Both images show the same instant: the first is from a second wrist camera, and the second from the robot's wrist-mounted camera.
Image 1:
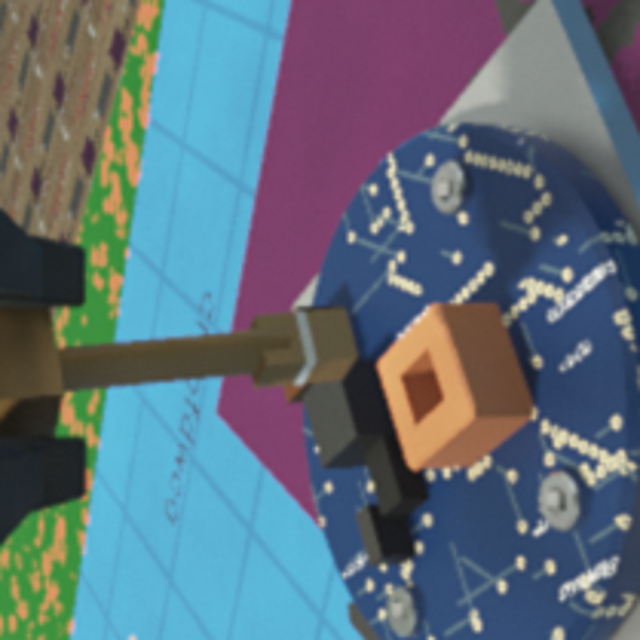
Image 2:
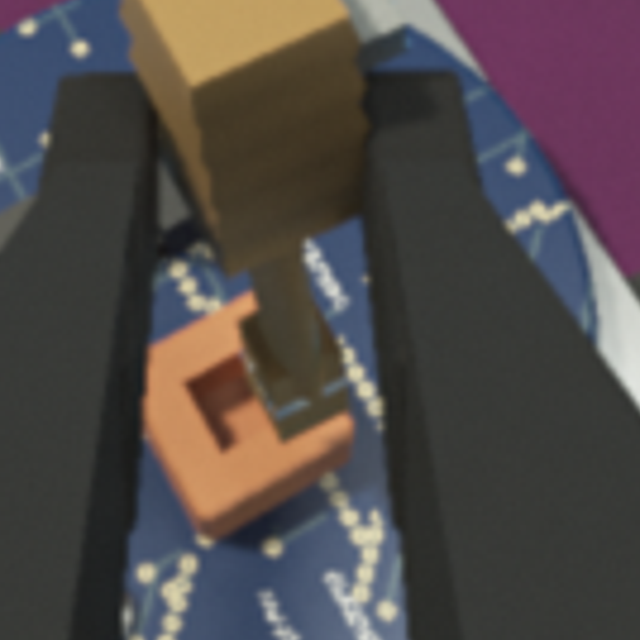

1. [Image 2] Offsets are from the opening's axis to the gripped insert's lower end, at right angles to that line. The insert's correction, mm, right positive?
-5 mm

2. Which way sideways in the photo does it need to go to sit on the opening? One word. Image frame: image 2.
left

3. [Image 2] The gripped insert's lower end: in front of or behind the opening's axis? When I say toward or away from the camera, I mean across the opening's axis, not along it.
in front

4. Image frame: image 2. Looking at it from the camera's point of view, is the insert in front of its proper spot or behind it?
front

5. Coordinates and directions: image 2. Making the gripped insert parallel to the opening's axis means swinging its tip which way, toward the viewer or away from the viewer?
away

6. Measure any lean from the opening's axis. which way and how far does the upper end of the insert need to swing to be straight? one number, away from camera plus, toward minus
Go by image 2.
-11°

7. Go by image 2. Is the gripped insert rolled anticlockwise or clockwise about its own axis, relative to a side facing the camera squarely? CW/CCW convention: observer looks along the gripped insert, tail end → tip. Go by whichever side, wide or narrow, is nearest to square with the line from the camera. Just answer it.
anticlockwise

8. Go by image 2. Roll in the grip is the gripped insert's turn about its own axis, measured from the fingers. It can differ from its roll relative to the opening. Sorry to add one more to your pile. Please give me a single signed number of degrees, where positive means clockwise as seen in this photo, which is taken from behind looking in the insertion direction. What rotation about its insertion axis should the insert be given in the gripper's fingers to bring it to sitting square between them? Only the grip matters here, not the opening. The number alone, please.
25

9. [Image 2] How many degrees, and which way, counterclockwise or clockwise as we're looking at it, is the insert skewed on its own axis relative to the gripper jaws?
25 degrees counterclockwise
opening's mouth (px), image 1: [421, 387]
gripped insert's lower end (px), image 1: [344, 343]
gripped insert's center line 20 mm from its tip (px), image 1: [164, 360]
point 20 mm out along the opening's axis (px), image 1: [264, 389]
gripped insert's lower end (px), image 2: [299, 398]
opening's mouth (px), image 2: [237, 397]
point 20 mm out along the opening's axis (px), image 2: [233, 319]
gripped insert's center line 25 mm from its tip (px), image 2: [270, 226]
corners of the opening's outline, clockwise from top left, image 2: [182, 382], [252, 342], [292, 412], [221, 454]
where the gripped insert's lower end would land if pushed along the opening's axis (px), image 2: [298, 441]
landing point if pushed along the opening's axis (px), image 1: [439, 343]

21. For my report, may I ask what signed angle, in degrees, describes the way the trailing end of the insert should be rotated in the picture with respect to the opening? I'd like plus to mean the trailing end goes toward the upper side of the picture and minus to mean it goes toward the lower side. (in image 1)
+5°

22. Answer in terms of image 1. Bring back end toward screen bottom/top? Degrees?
Toward screen top, 5°
